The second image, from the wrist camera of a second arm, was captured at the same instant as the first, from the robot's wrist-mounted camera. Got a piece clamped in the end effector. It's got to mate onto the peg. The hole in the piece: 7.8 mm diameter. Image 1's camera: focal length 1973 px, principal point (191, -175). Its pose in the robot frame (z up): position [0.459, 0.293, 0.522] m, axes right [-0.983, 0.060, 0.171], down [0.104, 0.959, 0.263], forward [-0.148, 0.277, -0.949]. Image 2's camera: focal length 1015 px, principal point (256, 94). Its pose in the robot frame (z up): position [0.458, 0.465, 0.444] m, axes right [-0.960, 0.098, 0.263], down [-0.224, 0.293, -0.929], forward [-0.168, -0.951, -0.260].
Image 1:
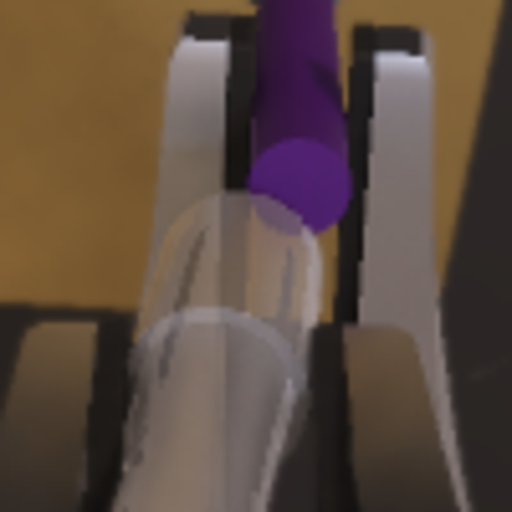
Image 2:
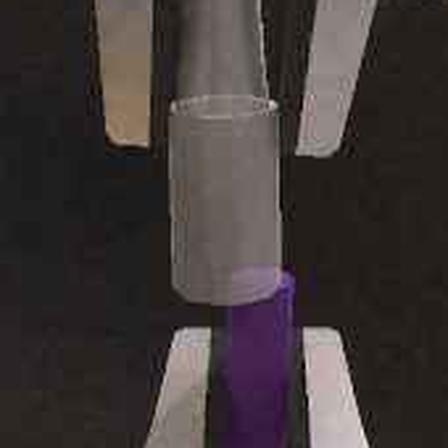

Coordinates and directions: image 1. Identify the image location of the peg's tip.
(299, 188)

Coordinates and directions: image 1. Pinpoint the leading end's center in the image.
(241, 267)

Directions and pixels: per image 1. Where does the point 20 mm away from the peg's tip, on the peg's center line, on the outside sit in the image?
(301, 302)

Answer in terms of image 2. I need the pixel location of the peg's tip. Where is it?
(261, 278)

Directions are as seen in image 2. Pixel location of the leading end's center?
(227, 285)

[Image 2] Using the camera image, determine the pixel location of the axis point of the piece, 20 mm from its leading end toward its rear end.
(222, 108)

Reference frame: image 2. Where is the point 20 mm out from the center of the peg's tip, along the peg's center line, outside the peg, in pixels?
(269, 110)

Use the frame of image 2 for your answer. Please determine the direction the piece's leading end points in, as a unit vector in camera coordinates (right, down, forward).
[0.02, 0.98, 0.19]

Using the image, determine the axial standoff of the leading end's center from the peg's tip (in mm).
1.3 mm

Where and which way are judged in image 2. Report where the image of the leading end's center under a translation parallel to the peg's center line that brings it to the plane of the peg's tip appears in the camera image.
(226, 296)

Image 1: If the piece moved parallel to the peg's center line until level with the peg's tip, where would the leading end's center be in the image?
(241, 260)

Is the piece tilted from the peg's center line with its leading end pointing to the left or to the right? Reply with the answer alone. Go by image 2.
right

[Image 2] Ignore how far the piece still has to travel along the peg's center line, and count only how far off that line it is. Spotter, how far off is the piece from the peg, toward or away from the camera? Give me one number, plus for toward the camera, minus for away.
+5.9 mm

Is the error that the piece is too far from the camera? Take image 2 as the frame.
No

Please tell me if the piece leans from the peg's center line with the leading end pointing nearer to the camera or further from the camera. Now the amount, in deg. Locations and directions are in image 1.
0.0°

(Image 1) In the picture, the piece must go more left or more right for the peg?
More right

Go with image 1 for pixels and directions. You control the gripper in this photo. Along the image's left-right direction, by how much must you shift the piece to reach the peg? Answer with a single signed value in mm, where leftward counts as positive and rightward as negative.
-4.1 mm
